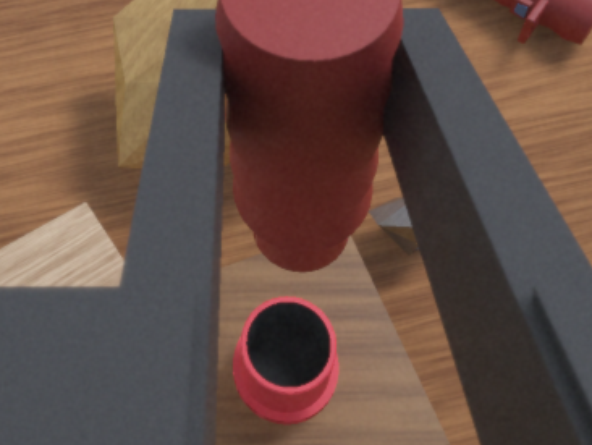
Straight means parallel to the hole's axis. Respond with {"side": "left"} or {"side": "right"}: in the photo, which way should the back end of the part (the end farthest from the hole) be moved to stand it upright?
{"side": "right"}
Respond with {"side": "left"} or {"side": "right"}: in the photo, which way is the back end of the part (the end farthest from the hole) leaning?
{"side": "left"}
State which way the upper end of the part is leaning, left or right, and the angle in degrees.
Left, 2 degrees
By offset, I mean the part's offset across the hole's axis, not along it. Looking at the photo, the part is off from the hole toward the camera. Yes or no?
No
